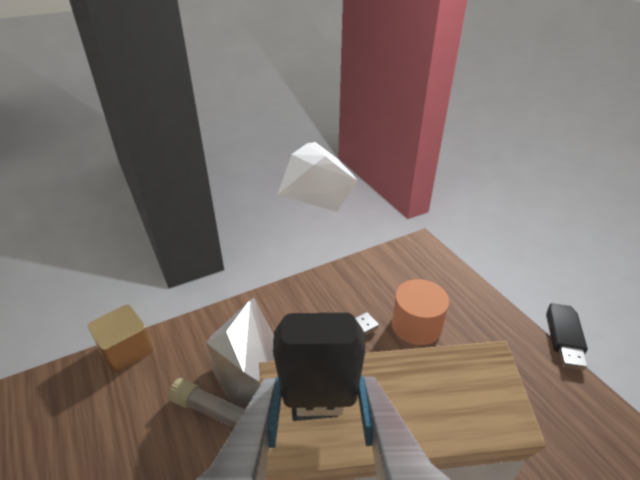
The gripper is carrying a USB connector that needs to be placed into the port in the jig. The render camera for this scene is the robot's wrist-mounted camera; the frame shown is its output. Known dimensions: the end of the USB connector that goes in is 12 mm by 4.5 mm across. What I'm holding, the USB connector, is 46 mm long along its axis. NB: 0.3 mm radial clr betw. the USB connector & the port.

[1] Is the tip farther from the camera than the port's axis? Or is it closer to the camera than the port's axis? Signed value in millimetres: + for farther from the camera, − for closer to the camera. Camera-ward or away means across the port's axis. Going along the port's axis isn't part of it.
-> -0.2
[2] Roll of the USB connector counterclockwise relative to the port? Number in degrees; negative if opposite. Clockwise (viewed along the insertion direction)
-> -5
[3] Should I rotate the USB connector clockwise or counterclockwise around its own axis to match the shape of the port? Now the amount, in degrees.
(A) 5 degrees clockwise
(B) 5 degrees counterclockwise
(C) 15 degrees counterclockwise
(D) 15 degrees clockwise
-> B
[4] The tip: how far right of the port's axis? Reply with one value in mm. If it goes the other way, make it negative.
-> 1.3
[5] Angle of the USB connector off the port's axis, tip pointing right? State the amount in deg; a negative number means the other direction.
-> 2
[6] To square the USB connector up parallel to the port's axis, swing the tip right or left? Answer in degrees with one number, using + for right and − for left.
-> -2
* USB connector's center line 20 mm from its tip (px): (319, 379)
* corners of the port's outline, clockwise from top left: (290, 402), (337, 397), (339, 416), (292, 421)
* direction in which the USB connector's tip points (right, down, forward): [0.00, 0.61, 0.80]
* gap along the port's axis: 3.0 mm
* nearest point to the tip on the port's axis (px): (315, 405)
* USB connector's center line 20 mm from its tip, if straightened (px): (322, 379)
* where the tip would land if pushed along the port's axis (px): (319, 410)
